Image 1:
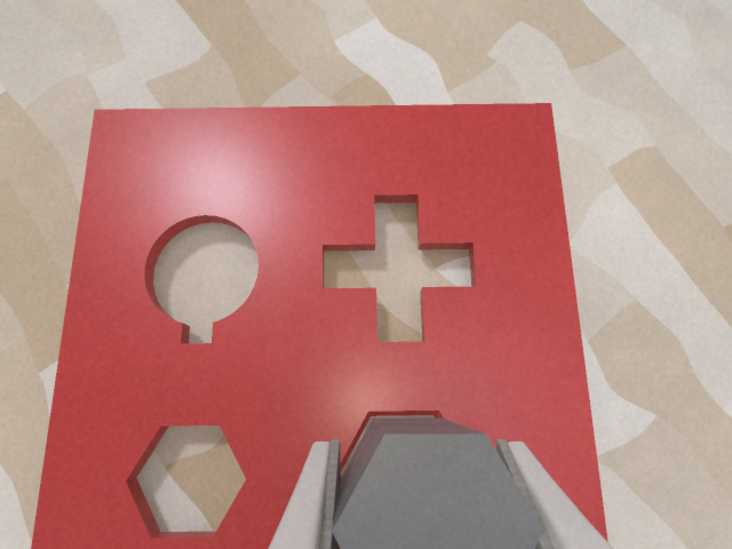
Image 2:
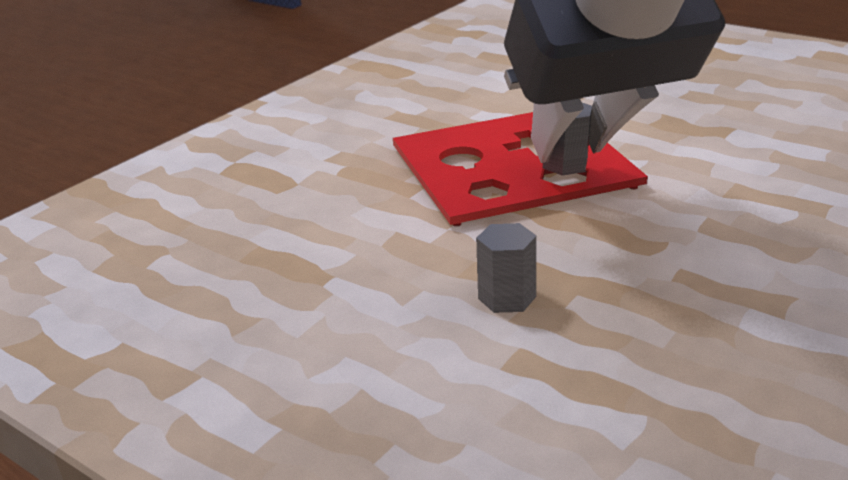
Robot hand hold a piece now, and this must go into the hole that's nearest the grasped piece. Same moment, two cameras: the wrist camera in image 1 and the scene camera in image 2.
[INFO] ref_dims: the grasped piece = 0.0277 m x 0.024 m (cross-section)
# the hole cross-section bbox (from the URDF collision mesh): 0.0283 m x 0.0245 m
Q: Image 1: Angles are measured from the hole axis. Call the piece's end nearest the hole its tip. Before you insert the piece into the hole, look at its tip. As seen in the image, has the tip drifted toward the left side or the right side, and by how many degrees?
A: The left side, 2 degrees

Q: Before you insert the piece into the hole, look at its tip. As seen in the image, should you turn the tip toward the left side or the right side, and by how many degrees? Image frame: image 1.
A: The right side, 2 degrees

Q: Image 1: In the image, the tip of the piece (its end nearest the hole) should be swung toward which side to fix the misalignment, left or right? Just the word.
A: right

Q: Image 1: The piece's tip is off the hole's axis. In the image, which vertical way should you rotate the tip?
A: Down

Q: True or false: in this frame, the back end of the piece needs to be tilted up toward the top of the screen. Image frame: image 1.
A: True
